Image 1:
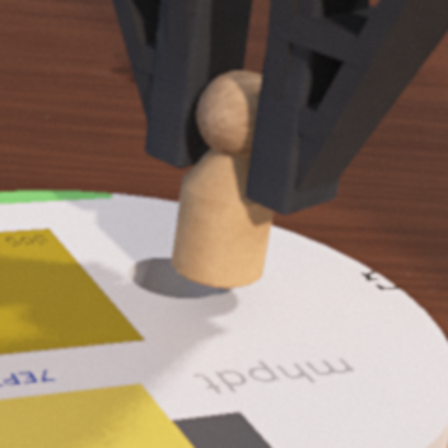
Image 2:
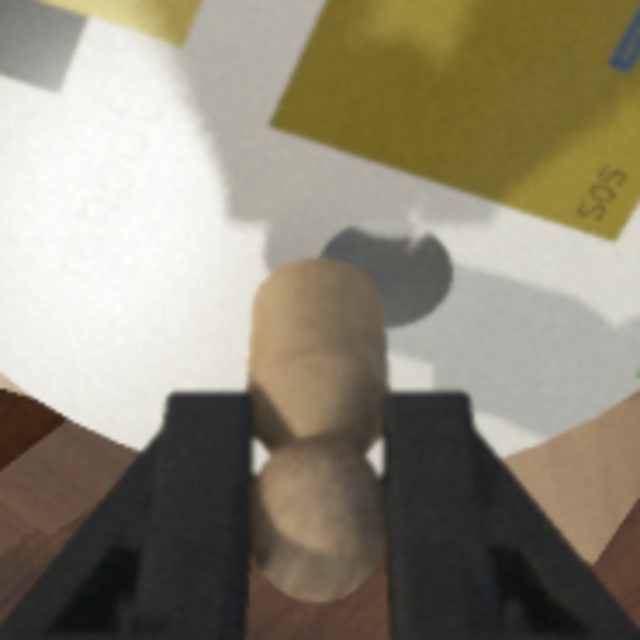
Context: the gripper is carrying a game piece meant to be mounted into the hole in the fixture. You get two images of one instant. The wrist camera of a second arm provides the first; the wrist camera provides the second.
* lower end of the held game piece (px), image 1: (216, 269)
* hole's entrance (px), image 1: (176, 277)
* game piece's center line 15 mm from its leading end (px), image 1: (233, 162)
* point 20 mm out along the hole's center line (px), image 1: (194, 137)
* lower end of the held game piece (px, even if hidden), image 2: (318, 306)
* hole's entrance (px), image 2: (384, 274)
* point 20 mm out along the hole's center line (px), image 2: (397, 453)
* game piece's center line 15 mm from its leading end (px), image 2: (318, 445)
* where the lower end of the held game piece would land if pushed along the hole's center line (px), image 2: (318, 279)
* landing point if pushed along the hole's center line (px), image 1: (213, 293)
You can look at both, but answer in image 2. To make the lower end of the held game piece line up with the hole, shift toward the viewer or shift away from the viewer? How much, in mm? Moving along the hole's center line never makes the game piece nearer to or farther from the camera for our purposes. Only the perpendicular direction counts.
0.4 mm toward
